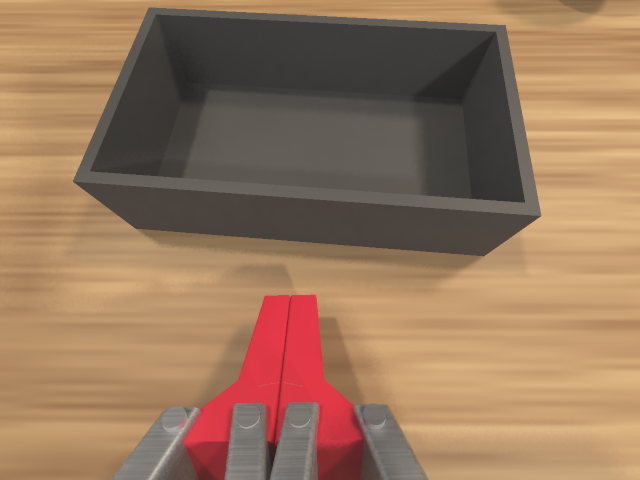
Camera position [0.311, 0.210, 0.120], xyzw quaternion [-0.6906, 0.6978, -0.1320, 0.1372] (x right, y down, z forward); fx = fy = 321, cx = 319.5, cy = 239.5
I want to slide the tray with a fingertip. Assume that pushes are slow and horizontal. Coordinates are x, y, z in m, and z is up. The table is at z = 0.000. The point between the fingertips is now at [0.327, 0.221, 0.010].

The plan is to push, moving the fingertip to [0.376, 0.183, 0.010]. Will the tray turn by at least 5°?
Yes.

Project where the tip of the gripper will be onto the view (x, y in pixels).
[391, 188]

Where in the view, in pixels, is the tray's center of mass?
[314, 139]
